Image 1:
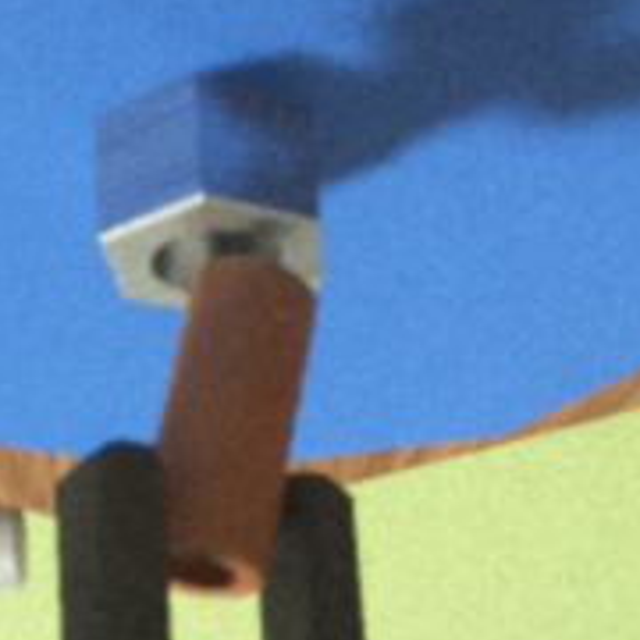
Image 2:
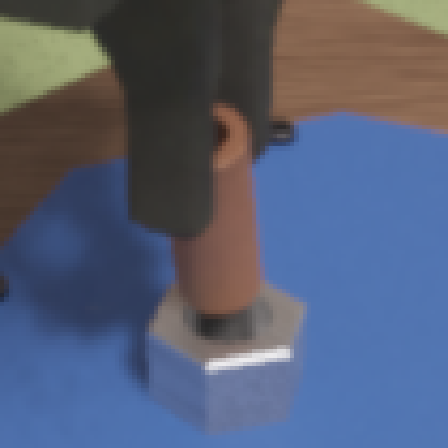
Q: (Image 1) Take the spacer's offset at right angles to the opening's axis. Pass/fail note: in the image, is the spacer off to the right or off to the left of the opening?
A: Off to the right
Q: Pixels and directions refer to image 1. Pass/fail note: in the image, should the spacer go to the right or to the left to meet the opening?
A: To the left
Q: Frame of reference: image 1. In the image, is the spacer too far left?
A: No
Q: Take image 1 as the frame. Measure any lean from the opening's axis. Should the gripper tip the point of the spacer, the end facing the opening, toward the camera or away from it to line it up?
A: Toward the camera
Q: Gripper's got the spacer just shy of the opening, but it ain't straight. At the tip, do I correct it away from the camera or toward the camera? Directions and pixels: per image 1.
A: Toward
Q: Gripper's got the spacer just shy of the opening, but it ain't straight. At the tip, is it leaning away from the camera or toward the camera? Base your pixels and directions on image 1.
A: Away
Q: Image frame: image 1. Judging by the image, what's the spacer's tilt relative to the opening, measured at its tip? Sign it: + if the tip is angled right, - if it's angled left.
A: 13.9°
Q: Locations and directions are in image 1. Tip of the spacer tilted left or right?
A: Right
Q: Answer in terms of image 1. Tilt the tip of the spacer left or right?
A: Left
